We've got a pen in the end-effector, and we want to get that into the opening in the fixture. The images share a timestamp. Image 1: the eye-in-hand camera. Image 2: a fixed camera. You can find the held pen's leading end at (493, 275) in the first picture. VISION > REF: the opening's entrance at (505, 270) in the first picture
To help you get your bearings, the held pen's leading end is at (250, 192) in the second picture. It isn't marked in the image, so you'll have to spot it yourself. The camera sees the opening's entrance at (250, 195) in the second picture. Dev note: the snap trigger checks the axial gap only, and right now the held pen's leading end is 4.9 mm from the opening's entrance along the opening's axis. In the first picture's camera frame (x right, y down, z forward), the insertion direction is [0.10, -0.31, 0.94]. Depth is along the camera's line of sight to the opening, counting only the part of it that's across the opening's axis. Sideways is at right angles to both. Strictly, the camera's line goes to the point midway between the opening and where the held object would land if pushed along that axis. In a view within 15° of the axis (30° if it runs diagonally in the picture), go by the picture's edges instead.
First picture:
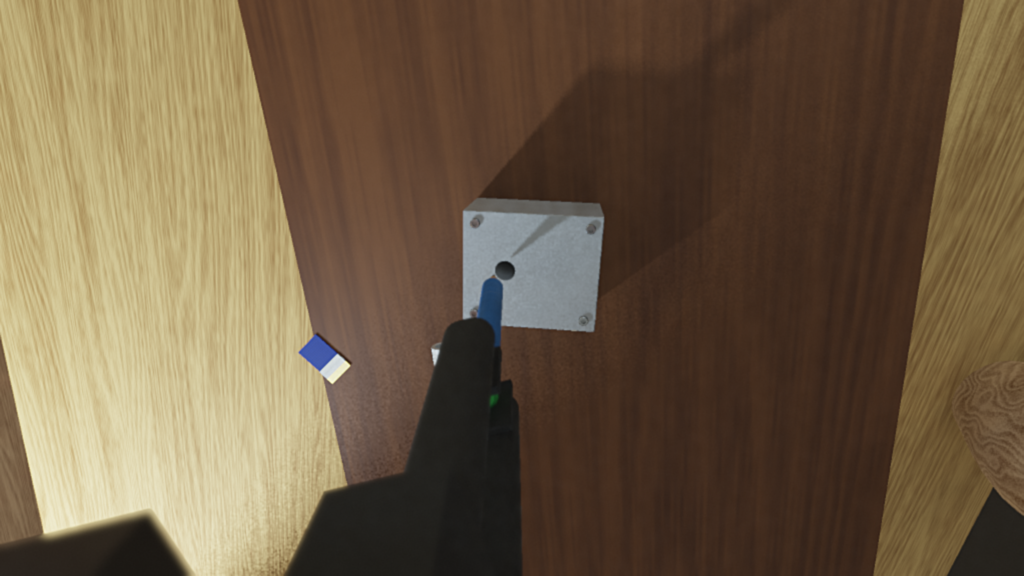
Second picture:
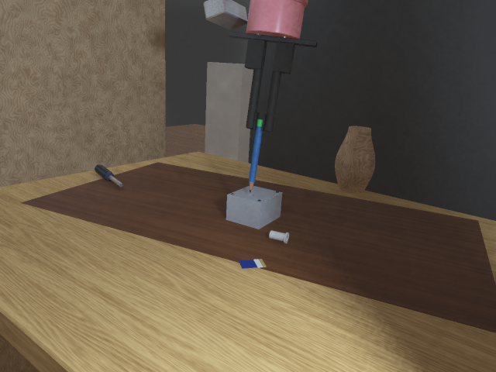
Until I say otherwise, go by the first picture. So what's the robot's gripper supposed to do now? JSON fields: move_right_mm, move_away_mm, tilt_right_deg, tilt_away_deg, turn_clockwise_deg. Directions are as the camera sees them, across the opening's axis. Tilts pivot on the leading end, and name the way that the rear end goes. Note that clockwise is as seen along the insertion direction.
{"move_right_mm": 3.7, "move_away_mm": -2.6, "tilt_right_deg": -6, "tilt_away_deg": 1, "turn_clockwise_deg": 0}
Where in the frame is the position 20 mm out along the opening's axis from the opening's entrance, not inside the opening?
(499, 284)
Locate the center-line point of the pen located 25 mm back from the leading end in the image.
(491, 295)
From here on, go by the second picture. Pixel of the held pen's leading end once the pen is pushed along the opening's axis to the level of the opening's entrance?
(249, 196)
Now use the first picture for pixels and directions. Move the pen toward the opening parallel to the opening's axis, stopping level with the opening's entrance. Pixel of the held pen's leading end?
(495, 272)
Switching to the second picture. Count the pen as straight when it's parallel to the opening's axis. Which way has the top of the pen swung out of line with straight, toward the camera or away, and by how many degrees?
Away from the camera, 4°
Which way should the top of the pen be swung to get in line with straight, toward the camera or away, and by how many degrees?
Toward the camera, 4°
